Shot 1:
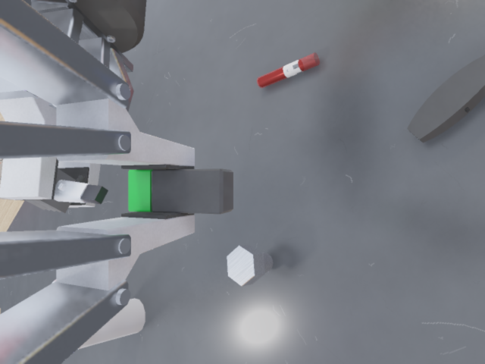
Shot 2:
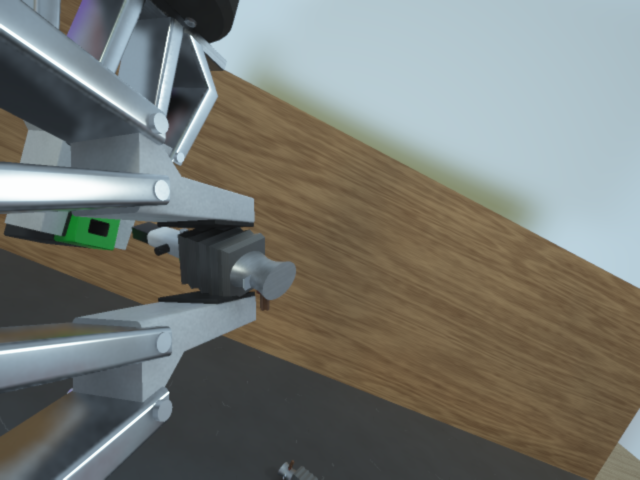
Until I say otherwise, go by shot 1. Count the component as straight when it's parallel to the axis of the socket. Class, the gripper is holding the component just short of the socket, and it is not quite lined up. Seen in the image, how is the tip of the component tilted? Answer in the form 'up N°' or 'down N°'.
down 4°
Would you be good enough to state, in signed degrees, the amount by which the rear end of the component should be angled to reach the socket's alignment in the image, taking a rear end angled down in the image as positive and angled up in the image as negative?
+4°
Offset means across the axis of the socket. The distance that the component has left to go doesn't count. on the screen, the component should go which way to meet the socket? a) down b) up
b
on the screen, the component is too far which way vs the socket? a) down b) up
a
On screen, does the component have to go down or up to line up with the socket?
Up
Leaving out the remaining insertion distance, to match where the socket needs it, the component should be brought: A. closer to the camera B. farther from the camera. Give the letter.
B
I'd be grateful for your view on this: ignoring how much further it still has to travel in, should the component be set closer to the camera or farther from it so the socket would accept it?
farther
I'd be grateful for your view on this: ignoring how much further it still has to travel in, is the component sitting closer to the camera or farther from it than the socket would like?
closer
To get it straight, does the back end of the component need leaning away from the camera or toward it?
Toward the camera
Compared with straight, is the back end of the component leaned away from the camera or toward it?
Away from the camera
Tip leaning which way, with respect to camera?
Toward the camera.
